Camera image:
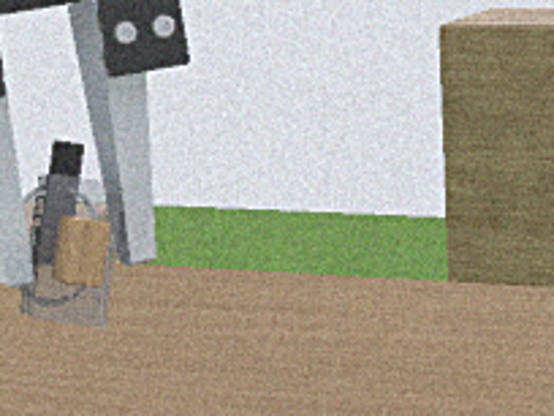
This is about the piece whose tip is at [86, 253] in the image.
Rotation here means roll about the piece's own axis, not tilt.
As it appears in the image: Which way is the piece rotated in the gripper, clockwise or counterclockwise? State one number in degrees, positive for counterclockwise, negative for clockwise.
-18
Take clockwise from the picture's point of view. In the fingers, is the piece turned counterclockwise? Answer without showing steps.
no
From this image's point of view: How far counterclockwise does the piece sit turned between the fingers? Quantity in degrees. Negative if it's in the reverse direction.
-18
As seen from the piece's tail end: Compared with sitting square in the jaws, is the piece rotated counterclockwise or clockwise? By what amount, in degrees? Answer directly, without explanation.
counterclockwise, 18°
